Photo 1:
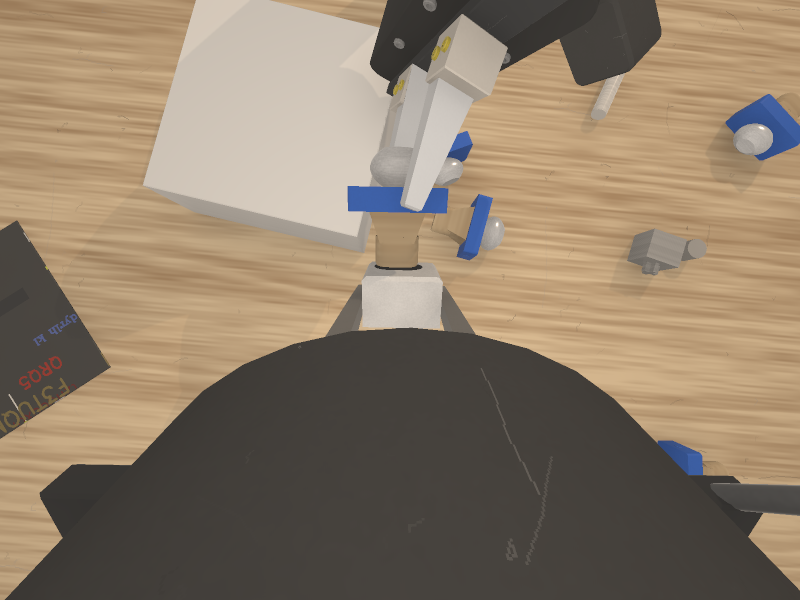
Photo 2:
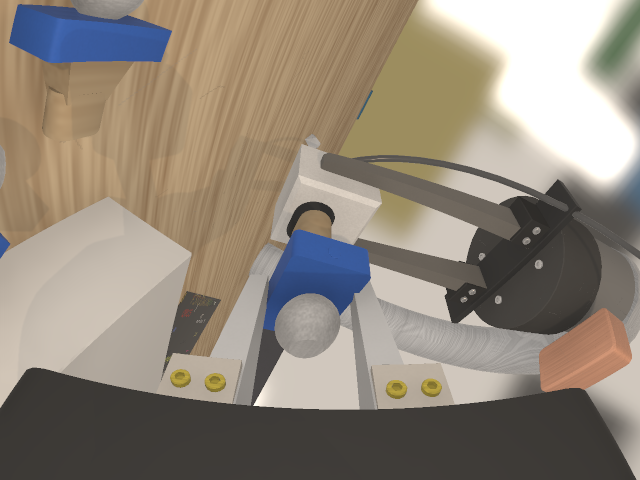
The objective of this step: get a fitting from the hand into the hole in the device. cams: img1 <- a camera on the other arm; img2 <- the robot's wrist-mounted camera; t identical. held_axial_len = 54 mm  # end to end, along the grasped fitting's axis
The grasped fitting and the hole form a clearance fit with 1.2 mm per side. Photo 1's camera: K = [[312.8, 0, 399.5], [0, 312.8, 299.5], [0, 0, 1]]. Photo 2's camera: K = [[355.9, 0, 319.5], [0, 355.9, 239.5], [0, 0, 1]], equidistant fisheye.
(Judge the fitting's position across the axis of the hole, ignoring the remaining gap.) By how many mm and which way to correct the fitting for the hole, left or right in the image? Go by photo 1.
1.0 mm right
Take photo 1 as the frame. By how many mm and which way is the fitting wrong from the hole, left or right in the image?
1.0 mm left
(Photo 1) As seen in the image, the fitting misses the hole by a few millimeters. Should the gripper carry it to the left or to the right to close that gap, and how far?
To the right, 1.0 mm
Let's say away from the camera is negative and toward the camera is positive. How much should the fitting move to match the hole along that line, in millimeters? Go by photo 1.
-0.7 mm
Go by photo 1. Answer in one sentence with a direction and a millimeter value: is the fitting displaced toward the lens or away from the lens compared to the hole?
It is displaced 0.7 mm toward the lens.
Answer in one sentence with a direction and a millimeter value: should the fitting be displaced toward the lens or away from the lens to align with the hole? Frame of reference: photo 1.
It should be displaced 0.7 mm away from the lens.
